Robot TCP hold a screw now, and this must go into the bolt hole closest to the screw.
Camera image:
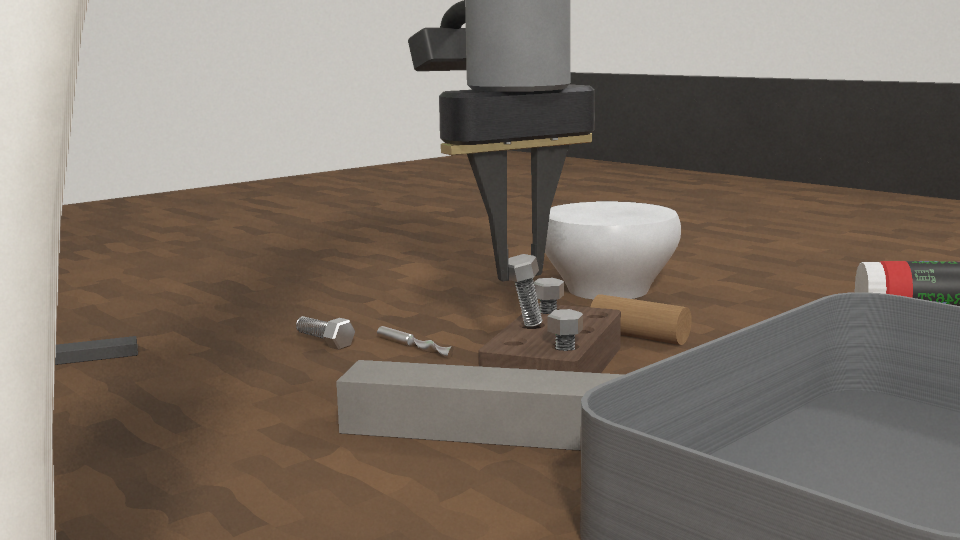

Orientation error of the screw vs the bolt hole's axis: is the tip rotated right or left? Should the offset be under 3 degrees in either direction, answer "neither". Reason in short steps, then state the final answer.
Tip at [533, 323]
30 mm back along its center line: [523, 280]
If it were straight, that would be at [533, 277]
The difference has a component of 9.5 px left
At about 1.59 px/mm, that's 9.5 / 1.59 = 6.0 mm
Its tail end leans asin(6.0 / 30) = 12° that way, so its tip points right
=> Right
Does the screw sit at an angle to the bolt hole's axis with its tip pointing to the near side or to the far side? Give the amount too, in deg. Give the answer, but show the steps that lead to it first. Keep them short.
If it were straight, the screw would be seen about 73° from end-on
It's seen about 67° from end-on
Its tail end leans 73 - 67 = 6° to the near side, so its tip points to the far side
=> 6 degrees to the far side
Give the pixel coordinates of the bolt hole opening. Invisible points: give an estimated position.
[531, 325]
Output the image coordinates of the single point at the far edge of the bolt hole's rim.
[531, 322]
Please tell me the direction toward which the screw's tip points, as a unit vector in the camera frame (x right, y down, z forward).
[0.22, 0.92, 0.34]
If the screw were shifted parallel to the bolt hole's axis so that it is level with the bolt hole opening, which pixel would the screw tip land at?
[533, 325]
